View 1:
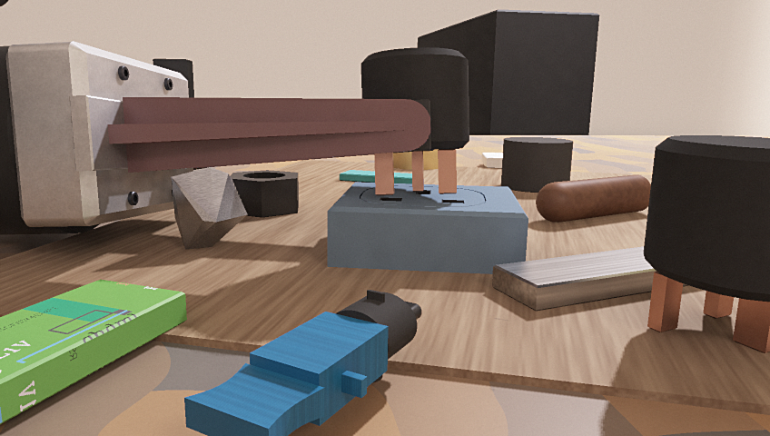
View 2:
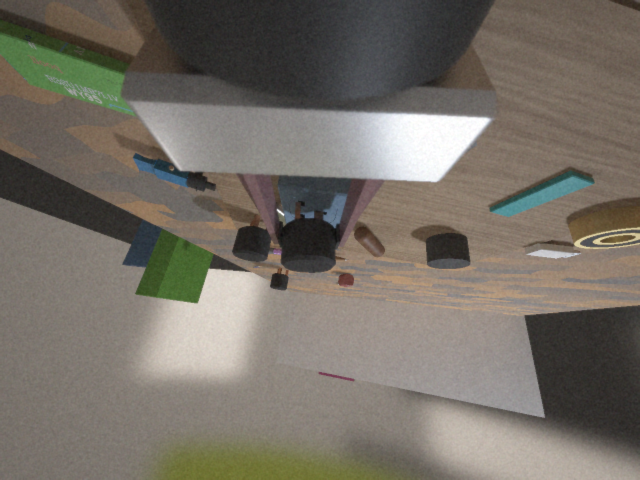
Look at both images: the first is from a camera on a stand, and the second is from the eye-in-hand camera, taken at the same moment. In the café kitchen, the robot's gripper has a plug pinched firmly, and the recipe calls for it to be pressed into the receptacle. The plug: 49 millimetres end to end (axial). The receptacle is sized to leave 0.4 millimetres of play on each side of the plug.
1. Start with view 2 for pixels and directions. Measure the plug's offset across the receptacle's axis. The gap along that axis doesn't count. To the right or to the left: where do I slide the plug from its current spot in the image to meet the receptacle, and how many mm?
To the right, 2 mm

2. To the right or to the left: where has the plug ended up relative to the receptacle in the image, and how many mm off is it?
To the left, 2 mm

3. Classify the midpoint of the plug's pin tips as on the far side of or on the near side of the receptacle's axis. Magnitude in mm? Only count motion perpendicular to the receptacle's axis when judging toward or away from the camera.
2 mm to the near side

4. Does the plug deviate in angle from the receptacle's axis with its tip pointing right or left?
Left

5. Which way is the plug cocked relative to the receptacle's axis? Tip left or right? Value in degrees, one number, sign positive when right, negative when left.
-6.0

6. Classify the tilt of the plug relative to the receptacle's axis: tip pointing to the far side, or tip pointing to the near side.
Far side
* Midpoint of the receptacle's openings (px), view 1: [422, 195]
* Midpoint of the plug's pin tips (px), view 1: [417, 192]
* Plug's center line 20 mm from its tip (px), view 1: [416, 137]
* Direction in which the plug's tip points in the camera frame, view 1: [0.03, 0.99, 0.11]
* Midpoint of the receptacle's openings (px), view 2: [312, 211]
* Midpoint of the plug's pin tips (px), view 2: [310, 211]
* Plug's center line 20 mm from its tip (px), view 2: [309, 232]
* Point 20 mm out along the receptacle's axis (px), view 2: [309, 232]
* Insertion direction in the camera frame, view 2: [0.13, -0.93, 0.35]
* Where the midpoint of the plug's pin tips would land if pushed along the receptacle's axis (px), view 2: [310, 210]
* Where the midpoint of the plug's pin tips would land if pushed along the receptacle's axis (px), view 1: [417, 196]
